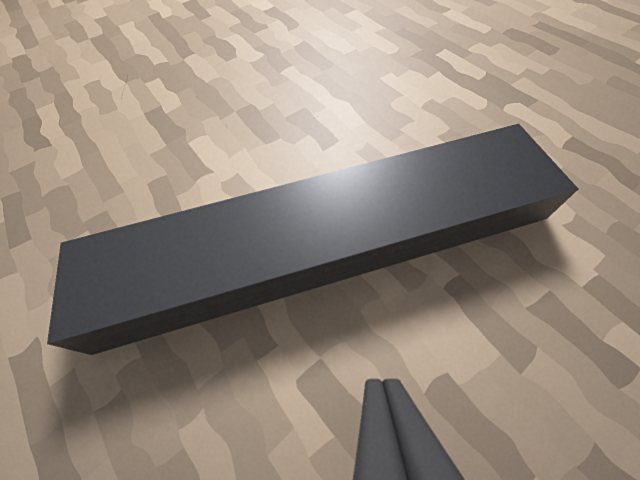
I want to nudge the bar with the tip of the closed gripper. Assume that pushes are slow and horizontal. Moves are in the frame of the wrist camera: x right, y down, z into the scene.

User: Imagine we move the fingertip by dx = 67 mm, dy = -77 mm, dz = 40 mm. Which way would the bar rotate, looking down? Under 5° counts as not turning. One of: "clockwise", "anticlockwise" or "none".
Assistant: anticlockwise

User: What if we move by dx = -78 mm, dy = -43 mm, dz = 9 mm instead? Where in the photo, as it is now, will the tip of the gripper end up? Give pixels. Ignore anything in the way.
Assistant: (145, 251)
